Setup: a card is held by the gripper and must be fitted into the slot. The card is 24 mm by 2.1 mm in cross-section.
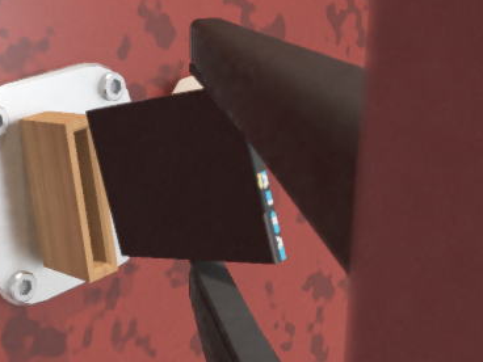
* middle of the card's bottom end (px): [107, 182]
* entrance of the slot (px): [92, 199]
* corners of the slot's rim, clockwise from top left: [75, 132], [88, 128], [109, 263], [96, 269]
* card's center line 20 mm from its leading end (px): [195, 176]
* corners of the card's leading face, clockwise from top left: [84, 111], [94, 108], [130, 252], [120, 256]
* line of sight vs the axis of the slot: 40°
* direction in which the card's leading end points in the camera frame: [-0.57, 0.09, 0.81]
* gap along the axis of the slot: 9.3 mm
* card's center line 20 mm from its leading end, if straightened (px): [199, 199]
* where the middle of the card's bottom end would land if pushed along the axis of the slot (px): [71, 175]

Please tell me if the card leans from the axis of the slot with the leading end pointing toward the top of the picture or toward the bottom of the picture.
down

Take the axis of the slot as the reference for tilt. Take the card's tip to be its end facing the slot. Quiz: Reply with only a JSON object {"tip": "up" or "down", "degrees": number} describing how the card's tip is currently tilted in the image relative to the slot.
{"tip": "down", "degrees": 9}

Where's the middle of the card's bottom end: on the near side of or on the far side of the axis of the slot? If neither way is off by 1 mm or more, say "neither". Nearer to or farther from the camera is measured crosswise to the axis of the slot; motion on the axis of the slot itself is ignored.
near side

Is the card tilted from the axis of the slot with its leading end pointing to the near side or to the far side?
far side

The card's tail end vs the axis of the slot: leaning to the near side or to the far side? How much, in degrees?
4° to the near side

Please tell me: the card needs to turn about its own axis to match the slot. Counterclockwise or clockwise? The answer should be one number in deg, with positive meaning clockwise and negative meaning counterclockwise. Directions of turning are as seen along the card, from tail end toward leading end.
-1
